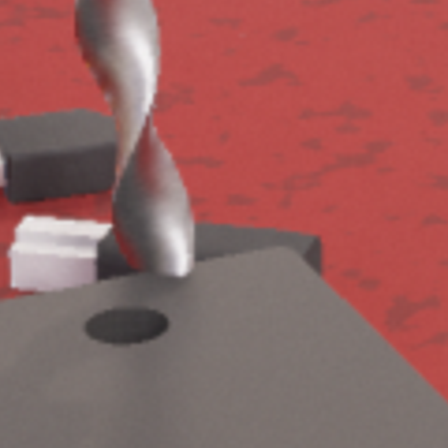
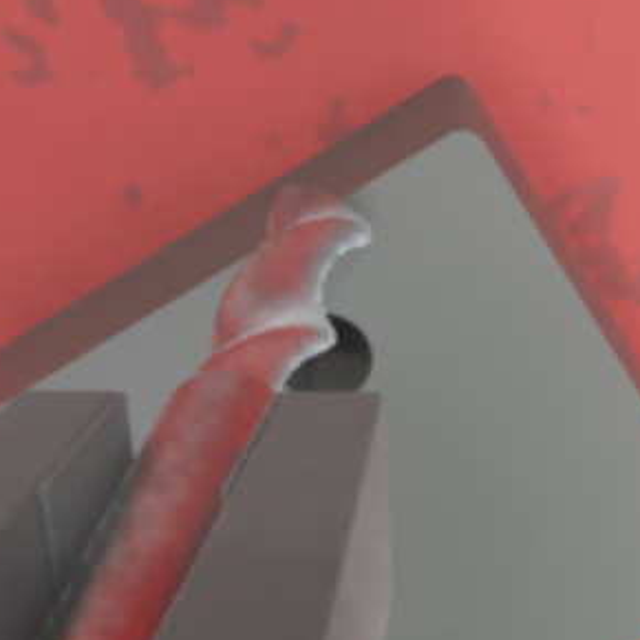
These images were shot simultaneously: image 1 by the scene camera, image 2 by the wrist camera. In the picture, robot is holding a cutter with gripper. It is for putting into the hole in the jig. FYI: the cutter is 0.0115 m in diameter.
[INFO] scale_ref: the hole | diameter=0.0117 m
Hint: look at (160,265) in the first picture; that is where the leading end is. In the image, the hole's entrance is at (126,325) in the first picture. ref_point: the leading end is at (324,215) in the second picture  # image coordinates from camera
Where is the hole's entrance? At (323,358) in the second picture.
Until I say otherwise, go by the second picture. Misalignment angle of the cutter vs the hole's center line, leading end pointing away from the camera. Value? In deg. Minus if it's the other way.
-1.1
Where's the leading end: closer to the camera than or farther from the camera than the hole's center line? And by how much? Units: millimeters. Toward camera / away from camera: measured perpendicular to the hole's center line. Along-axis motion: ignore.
closer, 18.1 mm
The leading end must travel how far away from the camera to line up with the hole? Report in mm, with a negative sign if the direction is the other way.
+18.1
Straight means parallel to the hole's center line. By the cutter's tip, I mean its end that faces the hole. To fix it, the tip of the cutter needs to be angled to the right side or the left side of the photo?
It needs to be angled to the left side.
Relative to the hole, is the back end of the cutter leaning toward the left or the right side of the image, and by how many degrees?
Toward the left side, 6.9 degrees
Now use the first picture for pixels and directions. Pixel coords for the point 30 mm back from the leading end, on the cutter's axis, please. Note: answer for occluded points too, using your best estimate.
(123,69)
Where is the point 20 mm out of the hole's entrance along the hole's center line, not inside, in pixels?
(118,191)
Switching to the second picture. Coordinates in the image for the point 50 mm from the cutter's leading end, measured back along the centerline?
(238,413)
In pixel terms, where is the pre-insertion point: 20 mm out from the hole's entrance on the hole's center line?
(318,434)
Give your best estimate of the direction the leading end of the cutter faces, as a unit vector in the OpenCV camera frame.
[-0.01, -0.50, 0.87]
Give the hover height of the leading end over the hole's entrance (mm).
0.8 mm
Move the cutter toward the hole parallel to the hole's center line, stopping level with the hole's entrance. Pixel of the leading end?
(324,213)
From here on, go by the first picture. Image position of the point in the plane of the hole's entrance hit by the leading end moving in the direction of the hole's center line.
(160,270)
